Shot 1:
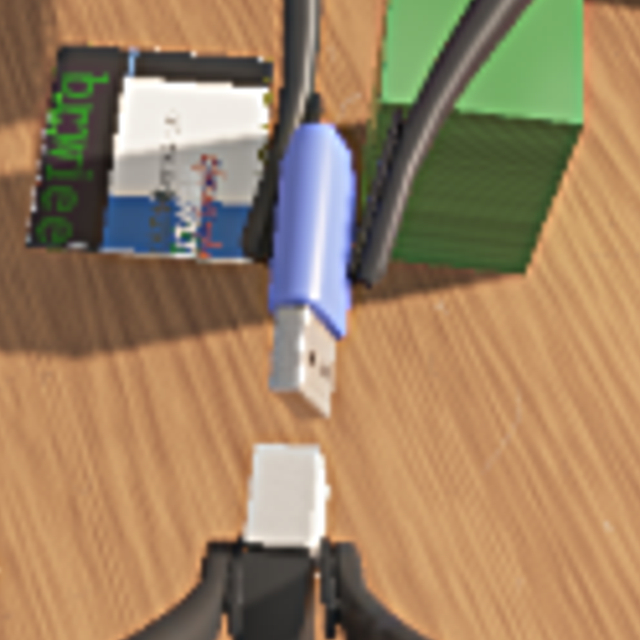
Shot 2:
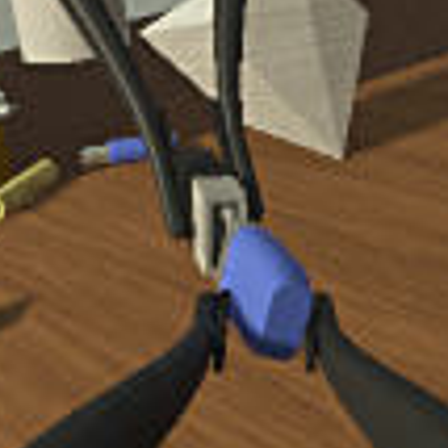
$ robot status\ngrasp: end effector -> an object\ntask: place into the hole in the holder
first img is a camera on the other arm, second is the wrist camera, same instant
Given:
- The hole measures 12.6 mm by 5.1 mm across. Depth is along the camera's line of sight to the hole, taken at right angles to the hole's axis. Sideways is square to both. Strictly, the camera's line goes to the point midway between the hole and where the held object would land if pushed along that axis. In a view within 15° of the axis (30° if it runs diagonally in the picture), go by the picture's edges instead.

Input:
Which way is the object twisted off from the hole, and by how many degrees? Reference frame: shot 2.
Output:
Clockwise, 16°

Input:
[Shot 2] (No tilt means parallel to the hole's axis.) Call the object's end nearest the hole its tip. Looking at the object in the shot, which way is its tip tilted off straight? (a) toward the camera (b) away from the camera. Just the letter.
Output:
b

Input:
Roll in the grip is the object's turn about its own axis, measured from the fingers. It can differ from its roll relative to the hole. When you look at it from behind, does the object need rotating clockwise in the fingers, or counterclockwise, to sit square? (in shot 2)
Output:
counterclockwise

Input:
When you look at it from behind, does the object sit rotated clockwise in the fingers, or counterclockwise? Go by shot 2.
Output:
clockwise

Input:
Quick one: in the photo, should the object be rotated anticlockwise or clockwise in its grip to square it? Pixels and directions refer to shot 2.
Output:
It should be rotated anticlockwise in its grip.

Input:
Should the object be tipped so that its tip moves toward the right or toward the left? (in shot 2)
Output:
Its tip should move toward the right.

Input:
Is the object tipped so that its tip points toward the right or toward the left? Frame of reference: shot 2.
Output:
Its tip points toward the left.

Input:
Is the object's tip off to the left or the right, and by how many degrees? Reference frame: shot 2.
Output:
The left, 2°
